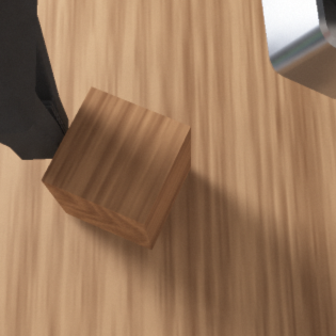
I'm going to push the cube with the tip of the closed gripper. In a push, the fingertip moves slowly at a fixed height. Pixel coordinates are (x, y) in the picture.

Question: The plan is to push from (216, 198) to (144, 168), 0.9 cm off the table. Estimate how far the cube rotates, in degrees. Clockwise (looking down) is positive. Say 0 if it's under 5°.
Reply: -27
